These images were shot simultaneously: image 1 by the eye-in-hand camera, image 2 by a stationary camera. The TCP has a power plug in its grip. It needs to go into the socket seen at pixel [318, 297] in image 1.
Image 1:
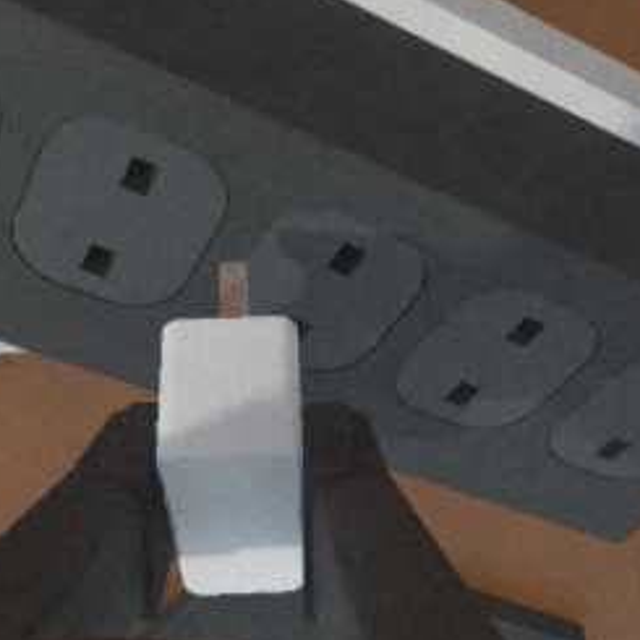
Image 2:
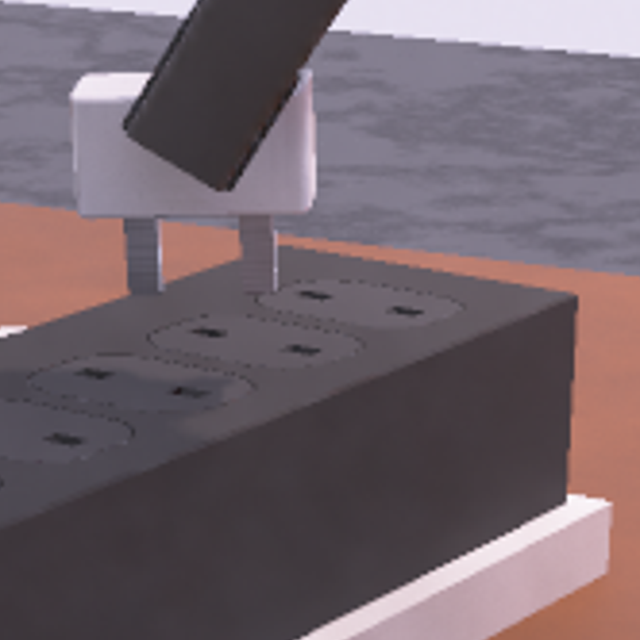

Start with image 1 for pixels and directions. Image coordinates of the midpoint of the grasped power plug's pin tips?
[237, 316]

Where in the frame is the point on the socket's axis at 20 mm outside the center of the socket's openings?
[316, 378]

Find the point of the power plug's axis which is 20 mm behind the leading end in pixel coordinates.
[237, 412]

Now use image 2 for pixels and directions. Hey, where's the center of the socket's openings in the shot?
[141, 383]

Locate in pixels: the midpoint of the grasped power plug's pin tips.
[203, 293]

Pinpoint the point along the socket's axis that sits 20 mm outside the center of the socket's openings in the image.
[143, 280]

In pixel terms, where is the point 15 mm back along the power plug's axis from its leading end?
[198, 218]

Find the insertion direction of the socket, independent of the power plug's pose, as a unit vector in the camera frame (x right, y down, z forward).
[-0.01, 0.96, 0.29]

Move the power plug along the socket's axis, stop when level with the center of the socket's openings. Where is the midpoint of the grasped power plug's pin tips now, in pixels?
[201, 367]

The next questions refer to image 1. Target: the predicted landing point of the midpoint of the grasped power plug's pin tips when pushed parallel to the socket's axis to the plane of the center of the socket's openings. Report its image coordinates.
[243, 257]

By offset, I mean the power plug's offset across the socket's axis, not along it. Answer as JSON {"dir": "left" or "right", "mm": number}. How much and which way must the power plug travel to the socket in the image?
{"dir": "right", "mm": 14}

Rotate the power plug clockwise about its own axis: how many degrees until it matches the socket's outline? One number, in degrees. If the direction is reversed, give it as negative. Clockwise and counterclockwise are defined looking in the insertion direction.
27

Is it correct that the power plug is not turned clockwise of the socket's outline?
Yes

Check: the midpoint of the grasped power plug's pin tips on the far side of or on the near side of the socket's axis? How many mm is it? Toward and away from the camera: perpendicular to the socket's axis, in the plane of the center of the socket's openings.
9 mm to the near side

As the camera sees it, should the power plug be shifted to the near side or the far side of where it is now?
the far side

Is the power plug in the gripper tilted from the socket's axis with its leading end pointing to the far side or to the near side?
near side

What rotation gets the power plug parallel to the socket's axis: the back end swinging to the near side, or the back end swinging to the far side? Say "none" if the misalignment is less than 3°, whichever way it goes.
near side

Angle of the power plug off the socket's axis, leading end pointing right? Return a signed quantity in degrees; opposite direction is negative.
-4

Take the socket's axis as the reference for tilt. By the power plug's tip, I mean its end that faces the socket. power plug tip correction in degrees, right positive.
4

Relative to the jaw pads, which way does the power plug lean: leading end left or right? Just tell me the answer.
left
